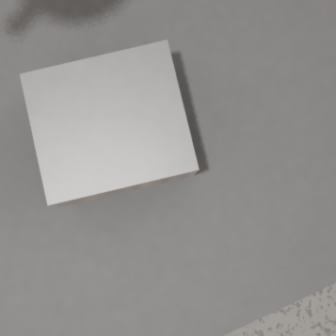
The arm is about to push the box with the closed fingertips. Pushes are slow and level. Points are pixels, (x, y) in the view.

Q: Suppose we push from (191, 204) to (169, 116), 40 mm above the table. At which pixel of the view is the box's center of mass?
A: (113, 129)

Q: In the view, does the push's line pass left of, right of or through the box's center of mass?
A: Right of it

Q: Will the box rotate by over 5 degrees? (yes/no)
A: yes
